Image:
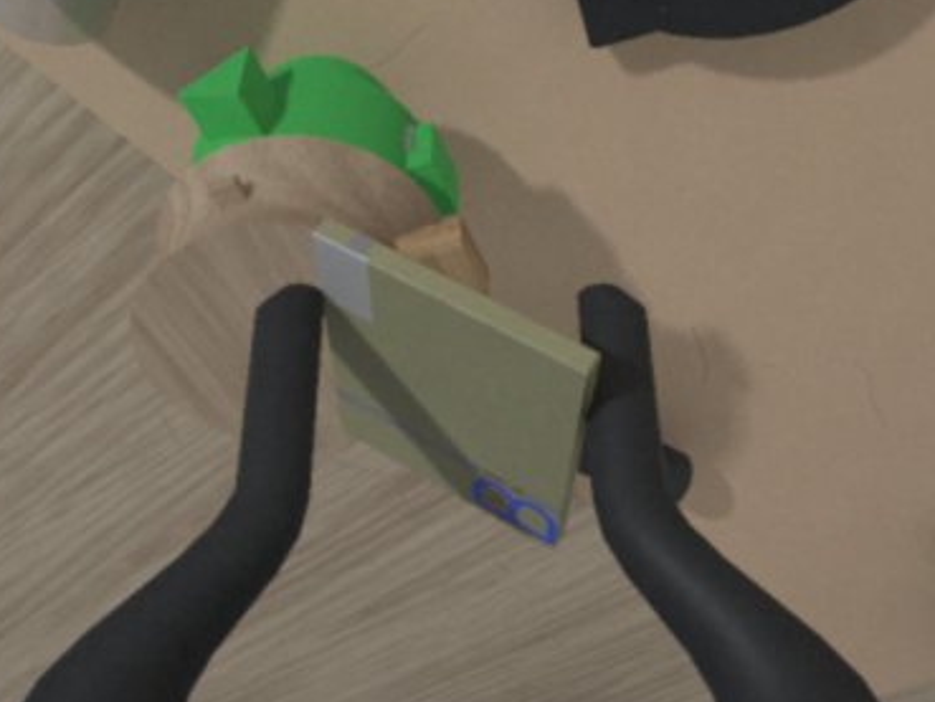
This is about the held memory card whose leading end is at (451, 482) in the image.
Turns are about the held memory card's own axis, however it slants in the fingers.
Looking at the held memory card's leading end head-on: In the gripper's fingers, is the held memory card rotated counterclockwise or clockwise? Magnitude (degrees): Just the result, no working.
Counterclockwise, 32.0 degrees
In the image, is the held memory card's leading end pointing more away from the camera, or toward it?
Away
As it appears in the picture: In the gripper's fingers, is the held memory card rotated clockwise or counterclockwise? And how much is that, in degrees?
Clockwise, 32.0 degrees
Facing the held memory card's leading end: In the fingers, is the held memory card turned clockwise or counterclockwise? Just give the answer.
Counterclockwise
